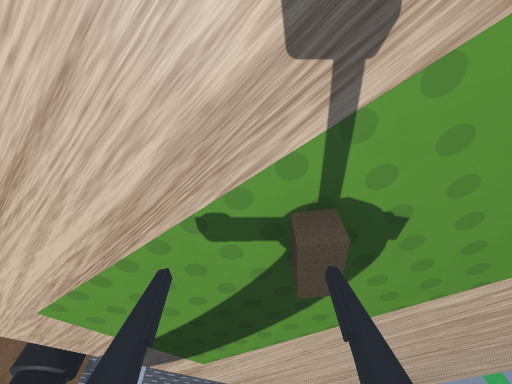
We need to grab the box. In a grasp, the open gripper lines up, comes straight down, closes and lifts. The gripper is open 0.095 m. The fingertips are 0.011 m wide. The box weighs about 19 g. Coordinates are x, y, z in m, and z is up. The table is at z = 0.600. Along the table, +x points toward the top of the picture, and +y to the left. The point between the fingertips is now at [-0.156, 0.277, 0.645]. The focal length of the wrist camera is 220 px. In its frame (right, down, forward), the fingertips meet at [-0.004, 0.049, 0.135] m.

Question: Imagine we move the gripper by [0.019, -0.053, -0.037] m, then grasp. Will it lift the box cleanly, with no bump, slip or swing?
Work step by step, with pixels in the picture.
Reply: Open fingertips: [256, 206] and [391, 205]
Their height above the table: 0.008 m
Way in: clear.
Between the pads: nothing. They close 0.004 m to the side of it.
Answer: No.
